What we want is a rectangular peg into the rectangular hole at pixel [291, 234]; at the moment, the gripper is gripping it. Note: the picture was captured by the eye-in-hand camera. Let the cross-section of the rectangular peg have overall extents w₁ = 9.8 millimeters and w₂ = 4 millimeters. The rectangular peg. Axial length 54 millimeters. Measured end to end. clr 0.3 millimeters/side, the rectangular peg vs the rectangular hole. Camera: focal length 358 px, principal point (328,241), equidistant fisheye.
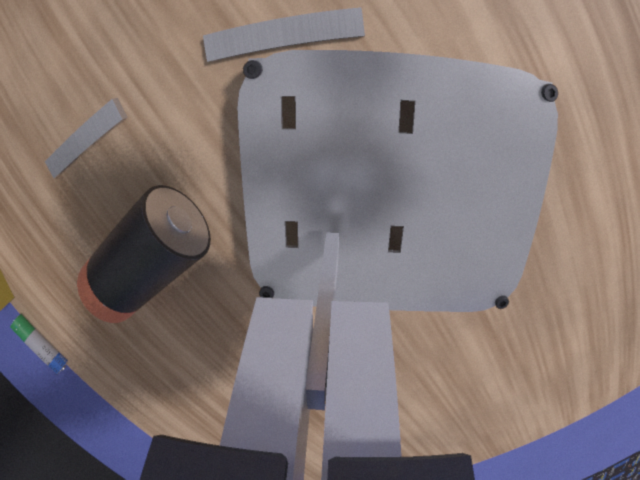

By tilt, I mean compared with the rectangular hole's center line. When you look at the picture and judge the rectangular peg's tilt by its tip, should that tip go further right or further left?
The tip should go further right.

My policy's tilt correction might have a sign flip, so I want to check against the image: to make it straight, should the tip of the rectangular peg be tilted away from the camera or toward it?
The tip should be tilted away from the camera.

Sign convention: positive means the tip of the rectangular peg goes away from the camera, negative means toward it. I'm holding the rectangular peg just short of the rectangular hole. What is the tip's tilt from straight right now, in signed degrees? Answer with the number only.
-9

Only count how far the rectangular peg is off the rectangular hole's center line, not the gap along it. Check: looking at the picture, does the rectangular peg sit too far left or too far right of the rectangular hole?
Too far right

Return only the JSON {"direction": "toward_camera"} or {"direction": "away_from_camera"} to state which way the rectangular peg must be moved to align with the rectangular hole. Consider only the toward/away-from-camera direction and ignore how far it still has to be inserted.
{"direction": "away_from_camera"}

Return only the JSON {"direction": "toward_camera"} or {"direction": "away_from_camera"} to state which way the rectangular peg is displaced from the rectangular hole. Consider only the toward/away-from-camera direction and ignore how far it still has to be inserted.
{"direction": "toward_camera"}
